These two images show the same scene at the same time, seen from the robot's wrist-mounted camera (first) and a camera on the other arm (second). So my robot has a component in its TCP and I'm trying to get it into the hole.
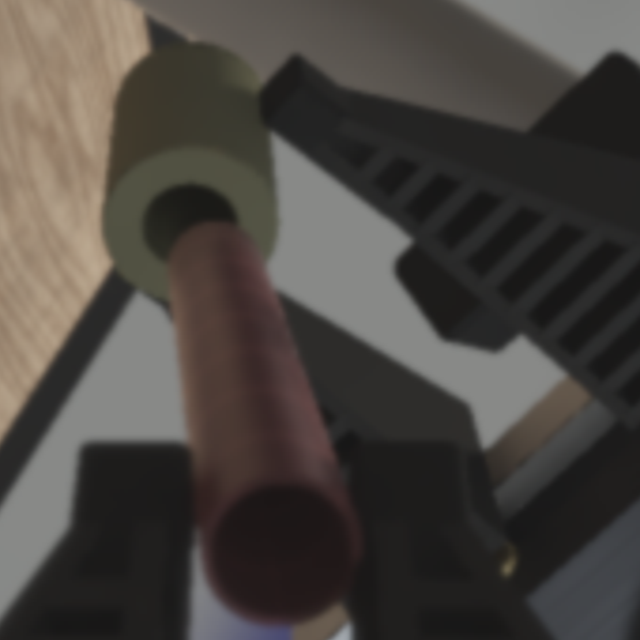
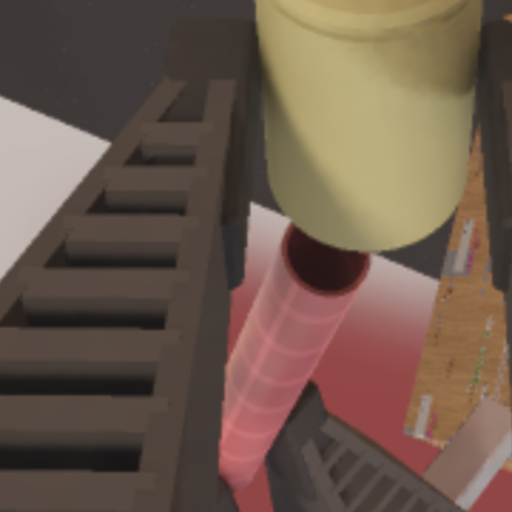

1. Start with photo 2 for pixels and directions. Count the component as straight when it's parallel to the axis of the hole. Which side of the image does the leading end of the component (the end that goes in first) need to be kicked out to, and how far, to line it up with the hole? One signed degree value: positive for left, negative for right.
13°

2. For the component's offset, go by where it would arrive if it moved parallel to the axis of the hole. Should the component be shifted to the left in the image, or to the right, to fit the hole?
It should be shifted to the right.

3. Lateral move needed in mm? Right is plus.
4.5 mm

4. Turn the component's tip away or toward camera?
away

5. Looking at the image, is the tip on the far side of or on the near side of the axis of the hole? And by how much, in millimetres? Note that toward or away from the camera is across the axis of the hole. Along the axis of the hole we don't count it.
0.2 mm to the far side

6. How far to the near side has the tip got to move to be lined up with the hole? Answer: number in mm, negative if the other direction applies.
+0.2

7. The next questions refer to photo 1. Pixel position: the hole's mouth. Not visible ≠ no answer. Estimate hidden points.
(190, 227)

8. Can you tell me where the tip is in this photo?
(216, 268)

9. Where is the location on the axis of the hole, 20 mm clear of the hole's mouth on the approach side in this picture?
(189, 315)

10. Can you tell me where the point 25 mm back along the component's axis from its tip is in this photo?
(231, 334)

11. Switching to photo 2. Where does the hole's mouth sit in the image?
(367, 164)

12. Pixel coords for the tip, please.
(326, 251)

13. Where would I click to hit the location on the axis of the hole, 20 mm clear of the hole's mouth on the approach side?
(366, 270)

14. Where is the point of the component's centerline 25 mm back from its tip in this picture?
(284, 335)

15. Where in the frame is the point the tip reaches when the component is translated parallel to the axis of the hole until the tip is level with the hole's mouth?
(324, 163)

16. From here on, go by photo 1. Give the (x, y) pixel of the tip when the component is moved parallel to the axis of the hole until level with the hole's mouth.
(214, 200)
